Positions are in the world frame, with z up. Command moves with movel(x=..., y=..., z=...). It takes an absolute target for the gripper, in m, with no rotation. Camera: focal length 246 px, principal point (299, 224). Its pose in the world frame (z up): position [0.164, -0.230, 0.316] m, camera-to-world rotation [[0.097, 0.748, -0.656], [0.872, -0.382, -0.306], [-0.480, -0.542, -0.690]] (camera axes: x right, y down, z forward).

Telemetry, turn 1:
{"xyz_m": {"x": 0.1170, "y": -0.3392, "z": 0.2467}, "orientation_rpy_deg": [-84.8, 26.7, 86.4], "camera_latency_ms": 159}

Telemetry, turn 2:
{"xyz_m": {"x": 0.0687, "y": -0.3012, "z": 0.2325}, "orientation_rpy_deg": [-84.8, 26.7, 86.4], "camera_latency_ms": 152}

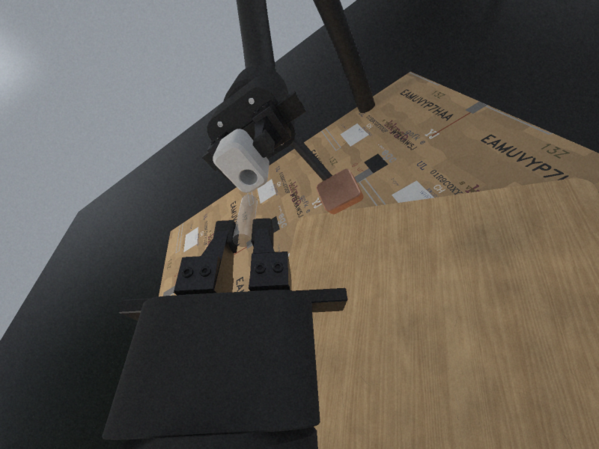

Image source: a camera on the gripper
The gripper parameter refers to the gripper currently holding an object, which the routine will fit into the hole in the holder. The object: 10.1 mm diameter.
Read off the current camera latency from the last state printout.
152 ms
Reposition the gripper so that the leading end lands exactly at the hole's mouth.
movel(x=0.0469, y=-0.3019, z=0.2343)
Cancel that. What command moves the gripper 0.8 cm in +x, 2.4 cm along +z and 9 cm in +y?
movel(x=0.0767, y=-0.2112, z=0.2565)
